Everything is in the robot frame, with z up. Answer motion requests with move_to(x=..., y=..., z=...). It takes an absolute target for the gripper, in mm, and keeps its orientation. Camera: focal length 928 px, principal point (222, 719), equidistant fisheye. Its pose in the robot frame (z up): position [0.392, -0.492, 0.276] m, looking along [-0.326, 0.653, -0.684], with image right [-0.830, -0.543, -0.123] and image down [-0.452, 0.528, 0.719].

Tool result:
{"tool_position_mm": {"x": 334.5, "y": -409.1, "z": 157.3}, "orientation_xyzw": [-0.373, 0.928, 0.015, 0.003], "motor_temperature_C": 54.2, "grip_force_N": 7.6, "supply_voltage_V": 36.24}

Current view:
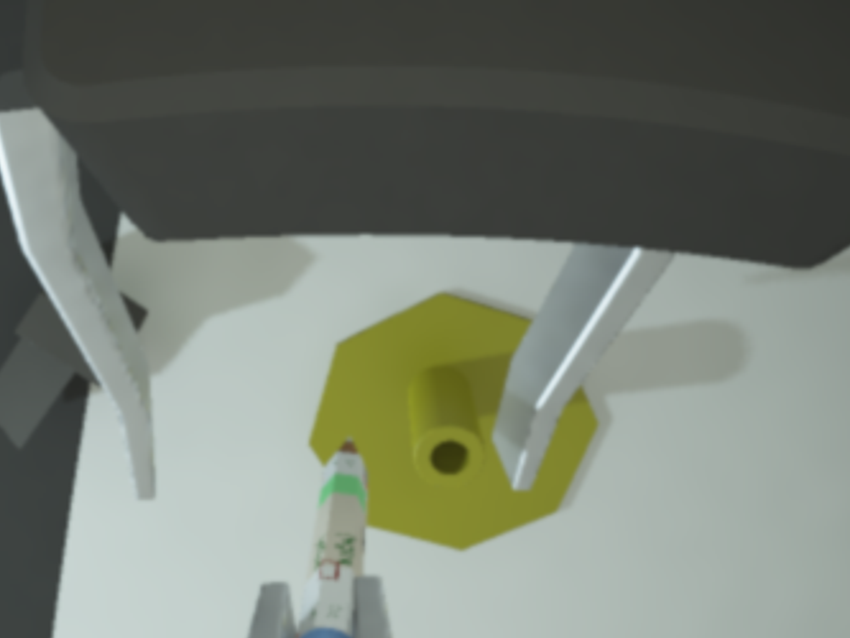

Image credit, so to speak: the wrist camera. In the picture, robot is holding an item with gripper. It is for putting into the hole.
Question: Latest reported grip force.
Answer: 7.6 N

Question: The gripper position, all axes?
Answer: {"x": 334.5, "y": -409.1, "z": 157.3}
